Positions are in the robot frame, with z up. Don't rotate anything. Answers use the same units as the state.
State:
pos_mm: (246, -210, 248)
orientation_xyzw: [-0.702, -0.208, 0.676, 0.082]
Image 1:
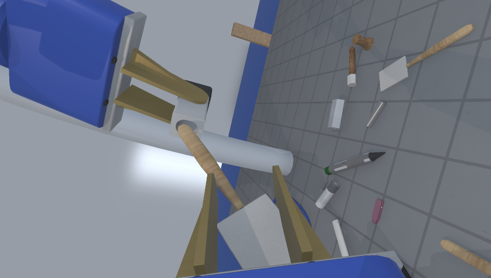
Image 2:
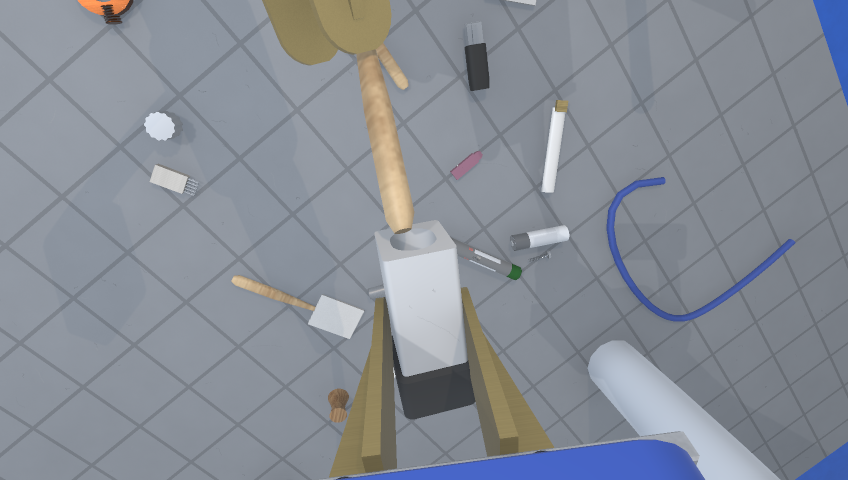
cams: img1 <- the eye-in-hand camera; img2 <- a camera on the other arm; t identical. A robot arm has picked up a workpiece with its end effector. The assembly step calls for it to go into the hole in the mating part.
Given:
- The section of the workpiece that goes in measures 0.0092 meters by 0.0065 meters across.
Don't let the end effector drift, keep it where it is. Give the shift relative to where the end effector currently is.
(0, 0, 0)
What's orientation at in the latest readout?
[-0.702, -0.208, 0.676, 0.082]
